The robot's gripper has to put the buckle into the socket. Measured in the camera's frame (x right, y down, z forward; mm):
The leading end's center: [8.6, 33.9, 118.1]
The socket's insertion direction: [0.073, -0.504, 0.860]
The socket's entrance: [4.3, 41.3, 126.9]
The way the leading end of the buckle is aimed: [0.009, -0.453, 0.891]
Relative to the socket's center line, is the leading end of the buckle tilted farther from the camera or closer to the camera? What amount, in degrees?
3.4 degrees farther
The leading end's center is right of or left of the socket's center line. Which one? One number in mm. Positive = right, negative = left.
5
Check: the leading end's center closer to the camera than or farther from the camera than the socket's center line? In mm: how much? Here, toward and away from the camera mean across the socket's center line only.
11 mm closer
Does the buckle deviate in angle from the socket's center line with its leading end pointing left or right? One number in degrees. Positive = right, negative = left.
-3.7
